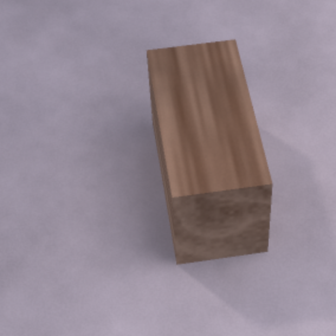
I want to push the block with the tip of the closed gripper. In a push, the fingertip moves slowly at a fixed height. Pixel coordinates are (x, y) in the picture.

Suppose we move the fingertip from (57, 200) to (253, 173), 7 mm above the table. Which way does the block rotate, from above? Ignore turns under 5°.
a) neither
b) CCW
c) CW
b
